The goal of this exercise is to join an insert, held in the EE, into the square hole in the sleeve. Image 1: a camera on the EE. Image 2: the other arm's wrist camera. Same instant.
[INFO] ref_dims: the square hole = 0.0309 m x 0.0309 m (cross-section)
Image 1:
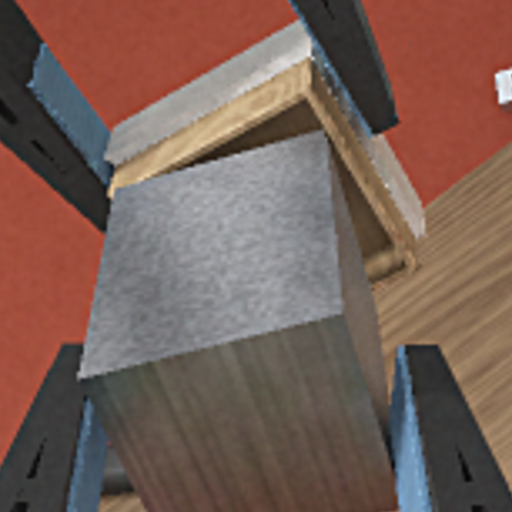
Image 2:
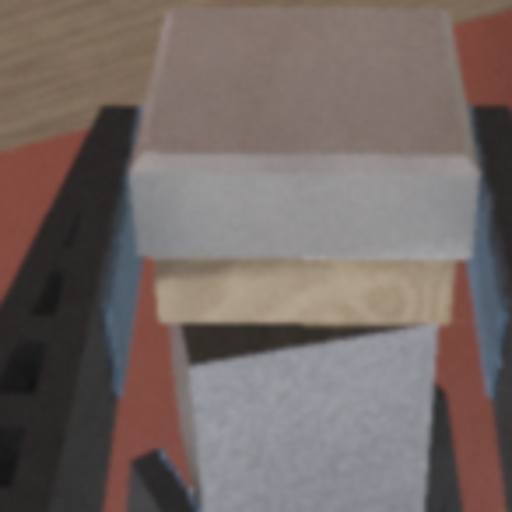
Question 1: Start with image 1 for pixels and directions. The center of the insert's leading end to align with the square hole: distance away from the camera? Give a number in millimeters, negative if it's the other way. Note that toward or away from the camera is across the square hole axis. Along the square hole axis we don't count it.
-0.7
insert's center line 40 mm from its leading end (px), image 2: (293, 465)
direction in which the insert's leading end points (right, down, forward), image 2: [-0.01, -0.80, -0.59]
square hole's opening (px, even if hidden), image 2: (305, 236)
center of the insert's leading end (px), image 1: (250, 250)
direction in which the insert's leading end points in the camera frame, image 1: [0.02, -0.64, 0.77]
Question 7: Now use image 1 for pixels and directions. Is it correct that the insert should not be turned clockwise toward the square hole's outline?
Yes
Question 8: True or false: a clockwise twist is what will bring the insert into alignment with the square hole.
False
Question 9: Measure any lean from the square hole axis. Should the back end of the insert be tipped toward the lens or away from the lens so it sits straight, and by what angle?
Toward the lens, 1.5°
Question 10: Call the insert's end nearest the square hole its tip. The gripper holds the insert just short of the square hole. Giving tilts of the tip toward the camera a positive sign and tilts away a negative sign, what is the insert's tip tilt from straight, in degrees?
+1.5°
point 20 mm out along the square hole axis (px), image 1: (262, 308)
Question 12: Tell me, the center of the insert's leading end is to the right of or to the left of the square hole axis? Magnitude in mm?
left, 2.2 mm
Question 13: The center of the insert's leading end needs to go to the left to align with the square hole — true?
no
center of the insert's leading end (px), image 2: (288, 262)
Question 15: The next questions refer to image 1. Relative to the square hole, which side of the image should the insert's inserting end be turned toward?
Right
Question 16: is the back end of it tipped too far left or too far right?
right
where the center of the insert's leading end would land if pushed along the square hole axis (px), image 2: (288, 239)
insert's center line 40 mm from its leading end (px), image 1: (249, 430)
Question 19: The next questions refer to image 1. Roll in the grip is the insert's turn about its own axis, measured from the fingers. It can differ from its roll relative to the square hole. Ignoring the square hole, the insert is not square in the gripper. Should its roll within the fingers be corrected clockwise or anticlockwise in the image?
Clockwise
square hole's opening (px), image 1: (266, 234)
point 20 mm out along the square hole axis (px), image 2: (305, 352)
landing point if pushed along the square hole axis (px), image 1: (250, 237)
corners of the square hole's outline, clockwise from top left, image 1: (120, 200), (306, 97), (407, 267), (231, 351)
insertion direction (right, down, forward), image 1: [0.05, -0.62, 0.78]
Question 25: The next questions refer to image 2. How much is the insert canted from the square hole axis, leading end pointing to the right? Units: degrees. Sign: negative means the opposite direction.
-0.8
